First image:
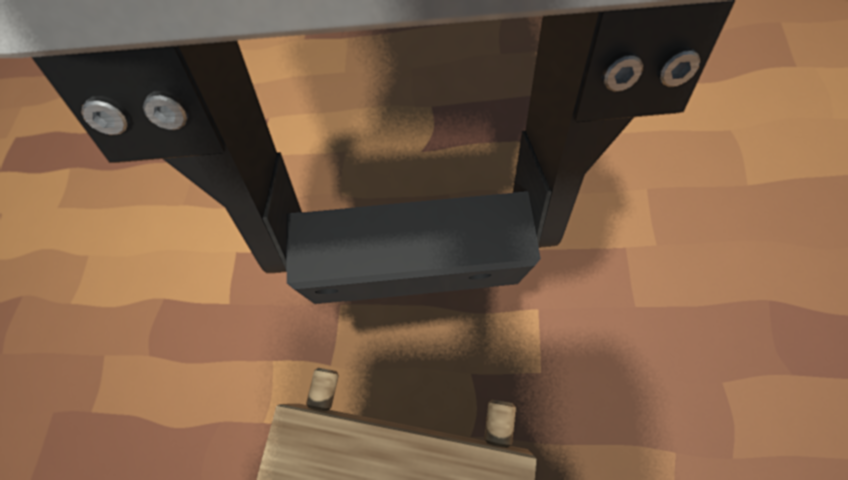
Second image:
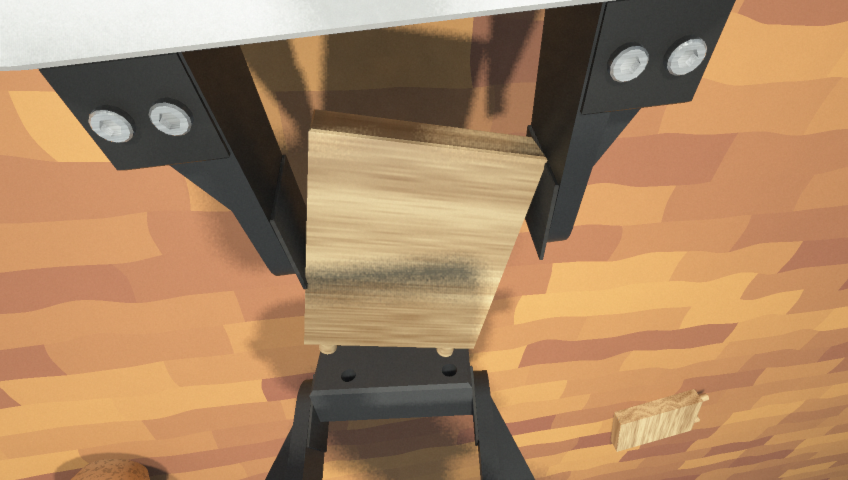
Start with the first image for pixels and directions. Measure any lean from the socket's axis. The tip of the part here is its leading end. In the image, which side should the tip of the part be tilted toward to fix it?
Left

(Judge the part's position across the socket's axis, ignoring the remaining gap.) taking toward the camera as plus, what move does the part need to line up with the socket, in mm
-7.3 mm
